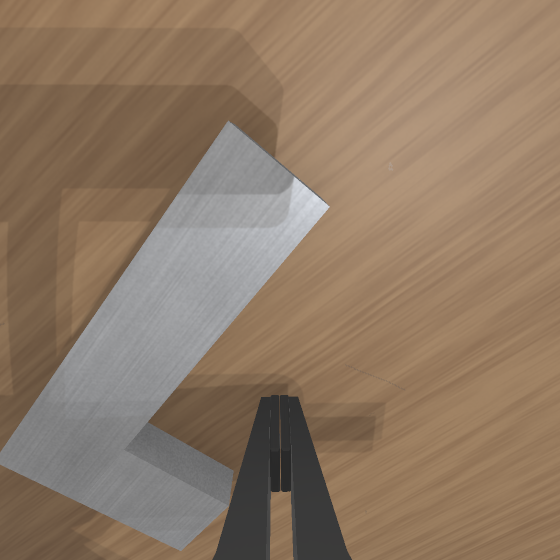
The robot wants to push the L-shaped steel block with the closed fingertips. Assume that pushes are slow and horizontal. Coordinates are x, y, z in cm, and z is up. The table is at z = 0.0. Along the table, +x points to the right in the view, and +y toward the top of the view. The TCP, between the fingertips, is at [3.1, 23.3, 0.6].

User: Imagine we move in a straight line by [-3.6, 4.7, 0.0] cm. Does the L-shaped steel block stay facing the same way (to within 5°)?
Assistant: No
